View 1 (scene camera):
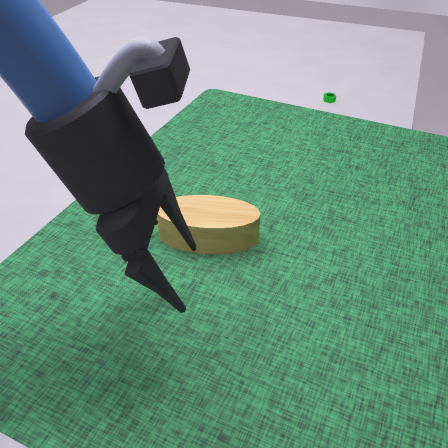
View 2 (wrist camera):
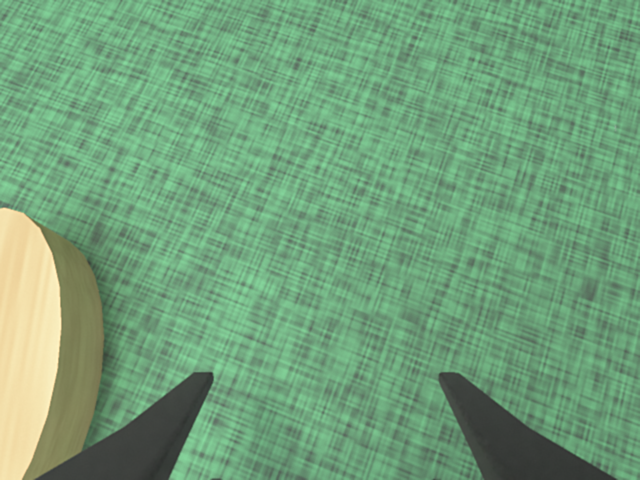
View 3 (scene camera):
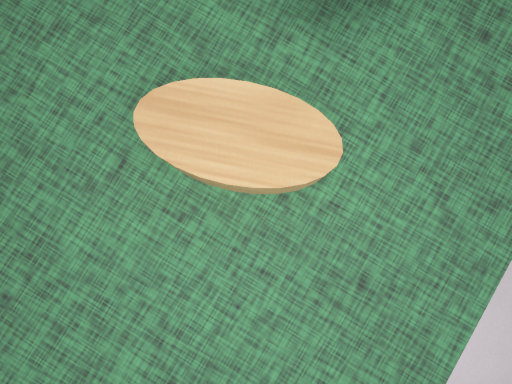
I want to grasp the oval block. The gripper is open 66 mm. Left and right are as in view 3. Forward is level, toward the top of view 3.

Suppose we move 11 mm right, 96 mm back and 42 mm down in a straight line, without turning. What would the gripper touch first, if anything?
The oval block
